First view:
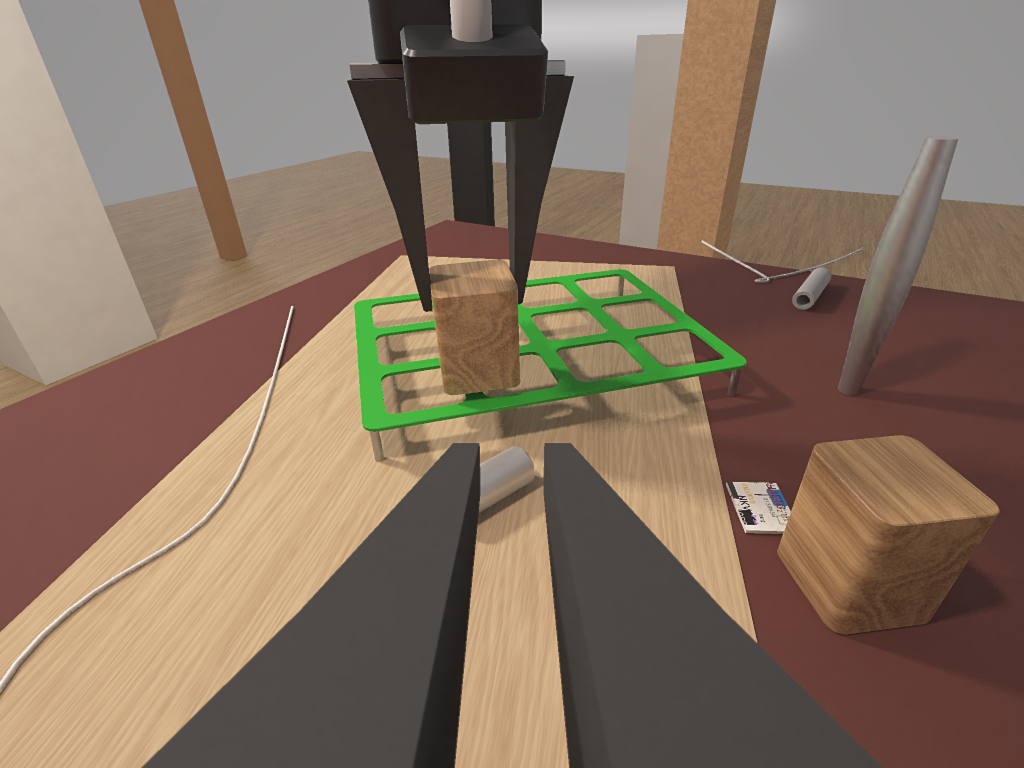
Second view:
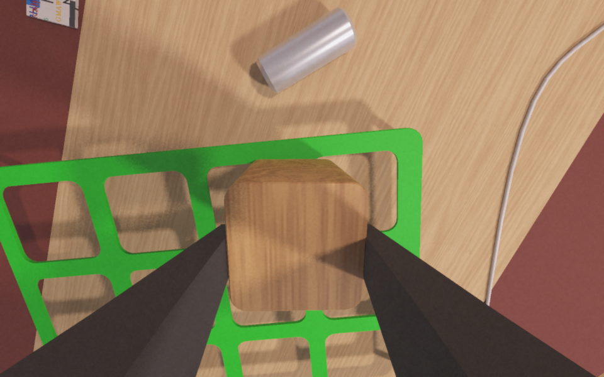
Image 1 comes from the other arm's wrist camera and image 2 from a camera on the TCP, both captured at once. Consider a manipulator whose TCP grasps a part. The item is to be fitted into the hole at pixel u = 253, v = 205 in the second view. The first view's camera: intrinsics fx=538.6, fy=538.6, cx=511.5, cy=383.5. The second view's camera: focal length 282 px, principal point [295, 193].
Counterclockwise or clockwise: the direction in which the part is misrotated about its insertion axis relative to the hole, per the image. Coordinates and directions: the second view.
clockwise
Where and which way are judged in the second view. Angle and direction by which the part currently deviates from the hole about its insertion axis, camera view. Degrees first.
5° clockwise
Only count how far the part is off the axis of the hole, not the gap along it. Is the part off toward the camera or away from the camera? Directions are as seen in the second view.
toward the camera
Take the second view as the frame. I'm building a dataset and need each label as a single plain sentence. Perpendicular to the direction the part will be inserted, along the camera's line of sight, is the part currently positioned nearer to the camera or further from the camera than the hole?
It is positioned nearer to the camera.
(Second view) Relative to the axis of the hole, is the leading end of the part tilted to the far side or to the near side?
far side
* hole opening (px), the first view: [514, 372]
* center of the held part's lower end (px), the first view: [478, 371]
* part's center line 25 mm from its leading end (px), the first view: [475, 332]
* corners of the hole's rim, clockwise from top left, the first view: [469, 360], [538, 350], [562, 386], [486, 398]
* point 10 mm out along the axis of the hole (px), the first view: [513, 358]
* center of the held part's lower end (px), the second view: [293, 201]
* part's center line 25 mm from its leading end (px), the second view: [294, 216]
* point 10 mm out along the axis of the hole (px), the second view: [250, 211]
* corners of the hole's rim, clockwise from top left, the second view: [203, 167], [290, 159], [298, 239], [218, 246]
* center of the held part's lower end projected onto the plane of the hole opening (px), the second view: [293, 197]
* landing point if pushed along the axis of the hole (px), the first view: [479, 380]
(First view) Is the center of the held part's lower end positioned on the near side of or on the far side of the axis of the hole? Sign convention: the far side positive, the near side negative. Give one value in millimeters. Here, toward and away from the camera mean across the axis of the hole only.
-6.8
